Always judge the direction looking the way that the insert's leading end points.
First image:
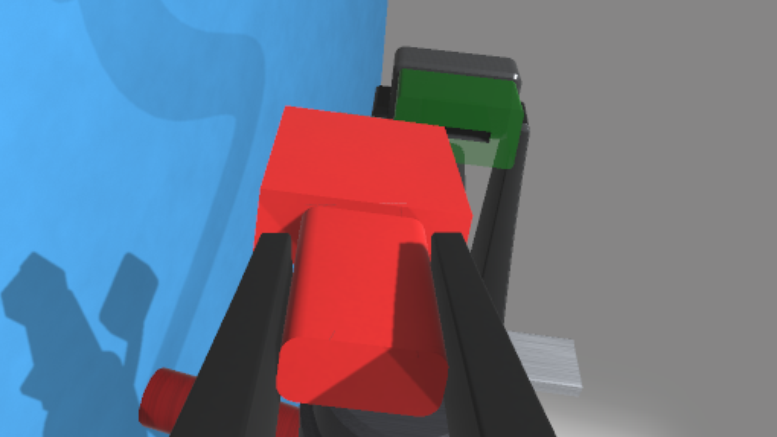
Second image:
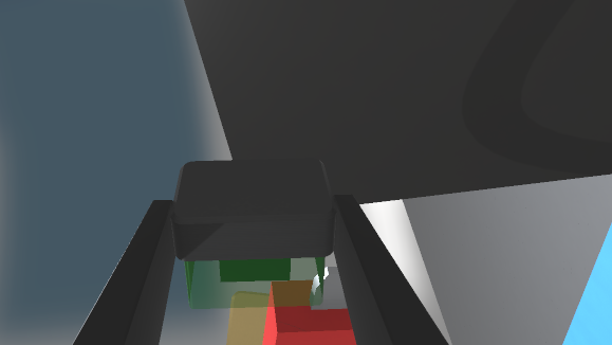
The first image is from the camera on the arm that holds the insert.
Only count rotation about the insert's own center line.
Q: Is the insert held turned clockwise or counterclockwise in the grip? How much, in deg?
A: clockwise, 9°
